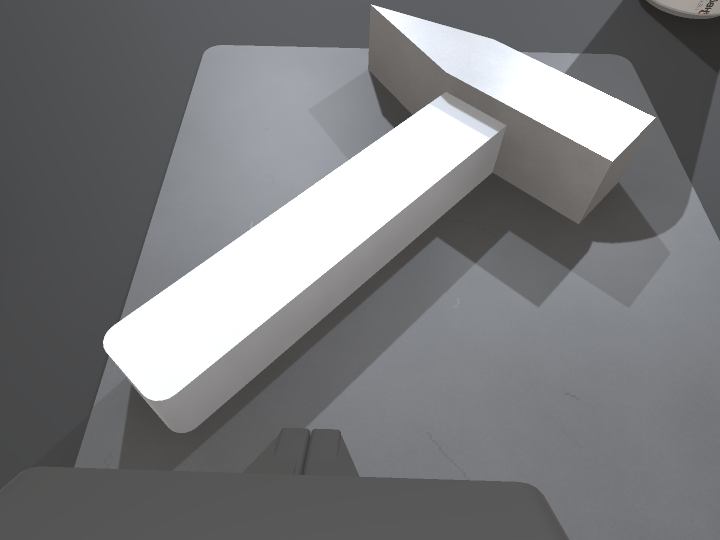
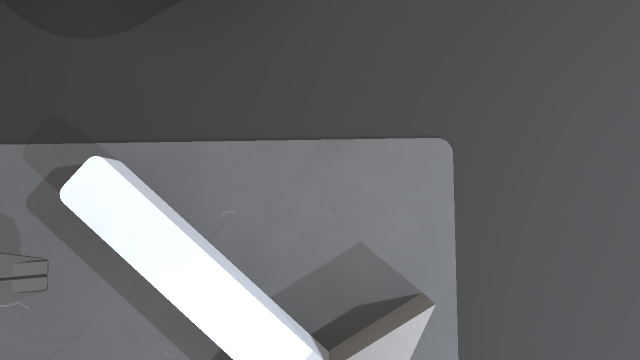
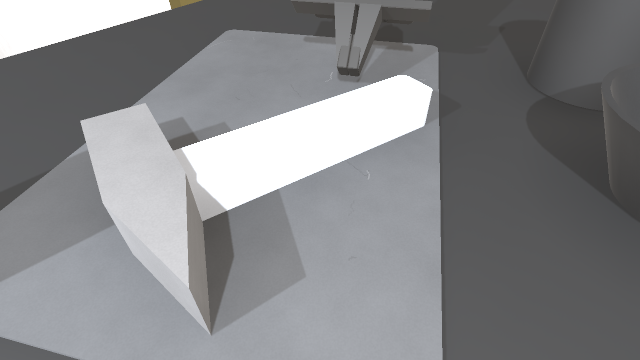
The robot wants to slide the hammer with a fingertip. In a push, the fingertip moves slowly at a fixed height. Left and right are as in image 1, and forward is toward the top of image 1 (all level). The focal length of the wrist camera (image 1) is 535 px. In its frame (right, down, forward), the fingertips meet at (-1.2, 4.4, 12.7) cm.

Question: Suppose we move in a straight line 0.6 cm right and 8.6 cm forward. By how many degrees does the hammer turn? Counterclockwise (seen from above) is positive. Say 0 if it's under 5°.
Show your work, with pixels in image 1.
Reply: The push goes from (310, 455) to (343, 192).
In image 1, it goes mostly up.
The center of mass is at (492, 119).
The push's line passes left of the center of mass.
Pushing up, left of the center of mass, turns it clockwise.
Answer: -20
